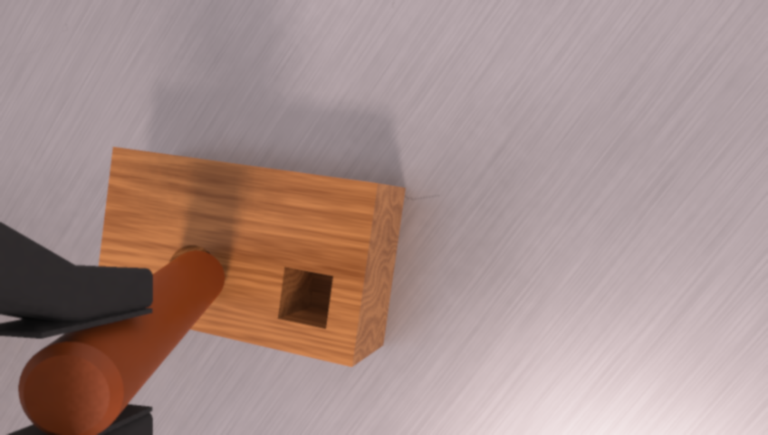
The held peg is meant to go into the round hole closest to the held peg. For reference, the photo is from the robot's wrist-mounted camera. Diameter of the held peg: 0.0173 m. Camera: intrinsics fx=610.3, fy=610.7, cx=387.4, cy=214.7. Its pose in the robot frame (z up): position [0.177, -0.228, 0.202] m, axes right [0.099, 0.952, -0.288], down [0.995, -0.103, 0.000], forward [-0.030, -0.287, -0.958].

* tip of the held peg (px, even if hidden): (198, 276)
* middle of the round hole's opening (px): (192, 274)
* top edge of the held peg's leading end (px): (194, 255)
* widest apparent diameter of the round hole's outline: 60 px
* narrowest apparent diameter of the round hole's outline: 51 px
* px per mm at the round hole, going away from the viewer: 2.7
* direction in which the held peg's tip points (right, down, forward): [-0.07, -0.12, 0.99]
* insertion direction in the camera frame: [0.29, 0.00, 0.96]
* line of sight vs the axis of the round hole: 35°
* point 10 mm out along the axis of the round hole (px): (172, 277)
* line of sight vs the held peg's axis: 18°
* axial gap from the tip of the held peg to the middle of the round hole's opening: 4 mm
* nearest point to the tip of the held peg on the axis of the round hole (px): (185, 275)
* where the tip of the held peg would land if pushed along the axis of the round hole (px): (205, 275)
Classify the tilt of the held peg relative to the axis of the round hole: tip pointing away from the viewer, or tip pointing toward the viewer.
away
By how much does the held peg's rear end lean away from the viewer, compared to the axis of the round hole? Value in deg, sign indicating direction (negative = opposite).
-19
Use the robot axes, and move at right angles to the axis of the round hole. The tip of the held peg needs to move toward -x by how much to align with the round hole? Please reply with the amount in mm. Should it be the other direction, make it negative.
+1
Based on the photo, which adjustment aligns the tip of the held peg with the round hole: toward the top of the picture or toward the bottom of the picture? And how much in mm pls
up, 1 mm
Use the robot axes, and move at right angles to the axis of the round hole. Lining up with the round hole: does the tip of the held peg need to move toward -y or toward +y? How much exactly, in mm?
-y, 5 mm
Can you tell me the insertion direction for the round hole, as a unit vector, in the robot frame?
[0.00, 0.00, -1.00]
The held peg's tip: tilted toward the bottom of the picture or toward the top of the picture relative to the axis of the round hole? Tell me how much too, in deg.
up, 10°
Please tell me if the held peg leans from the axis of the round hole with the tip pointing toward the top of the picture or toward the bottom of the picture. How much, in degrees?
up, 10°
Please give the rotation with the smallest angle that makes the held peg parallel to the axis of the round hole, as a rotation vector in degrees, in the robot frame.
[20, -9, 0]
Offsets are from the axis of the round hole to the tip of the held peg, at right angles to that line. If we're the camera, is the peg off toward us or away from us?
toward us
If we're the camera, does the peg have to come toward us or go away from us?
away from us
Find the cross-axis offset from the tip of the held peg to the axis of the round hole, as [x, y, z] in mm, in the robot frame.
[-0.6, -4.7, 0.0]
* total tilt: 22°
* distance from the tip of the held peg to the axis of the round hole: 5 mm
